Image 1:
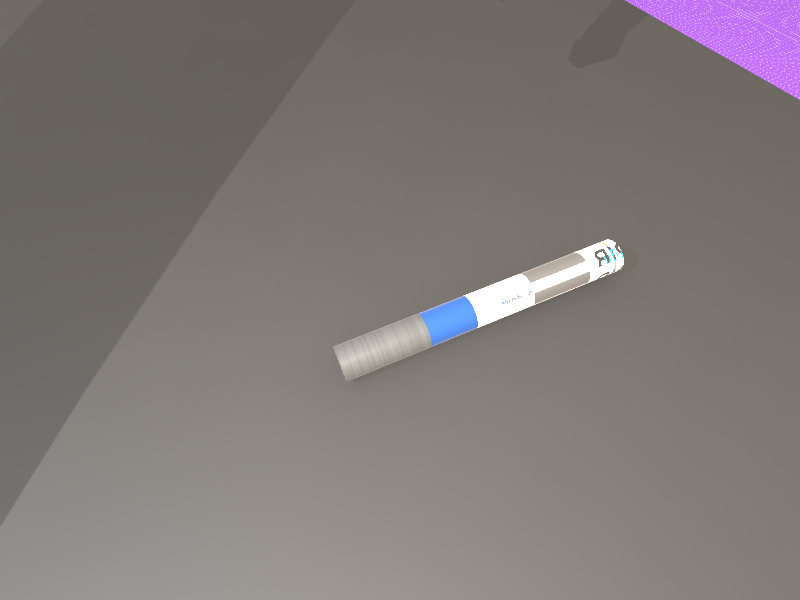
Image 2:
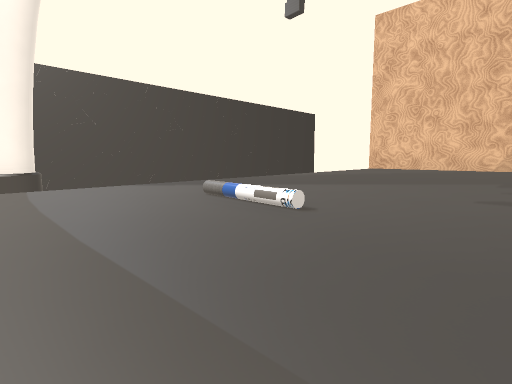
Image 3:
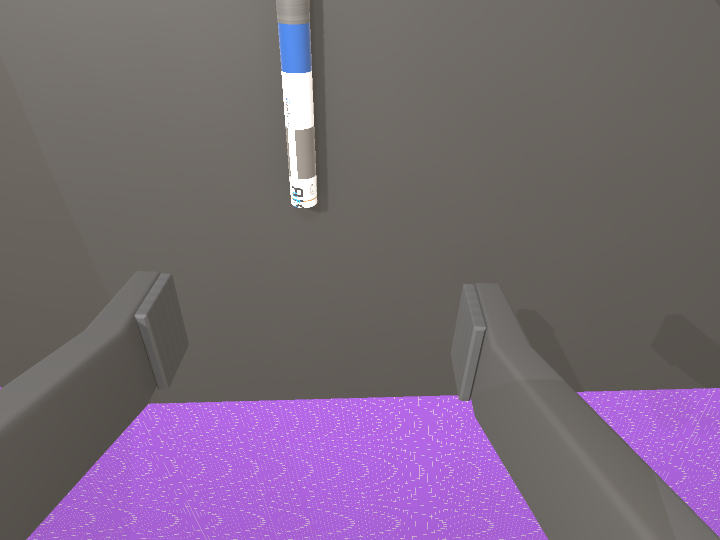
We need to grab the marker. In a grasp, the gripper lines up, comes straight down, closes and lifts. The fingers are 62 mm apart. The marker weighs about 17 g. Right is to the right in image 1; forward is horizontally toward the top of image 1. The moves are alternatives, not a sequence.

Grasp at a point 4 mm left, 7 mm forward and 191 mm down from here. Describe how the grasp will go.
A finger hits the marker on the way in.

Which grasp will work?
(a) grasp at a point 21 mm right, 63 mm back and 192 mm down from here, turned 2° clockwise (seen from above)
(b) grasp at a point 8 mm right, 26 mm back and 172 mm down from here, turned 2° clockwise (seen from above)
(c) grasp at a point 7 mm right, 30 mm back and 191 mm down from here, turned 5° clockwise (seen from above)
(c)

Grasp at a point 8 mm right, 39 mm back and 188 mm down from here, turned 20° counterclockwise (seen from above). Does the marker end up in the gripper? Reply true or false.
true
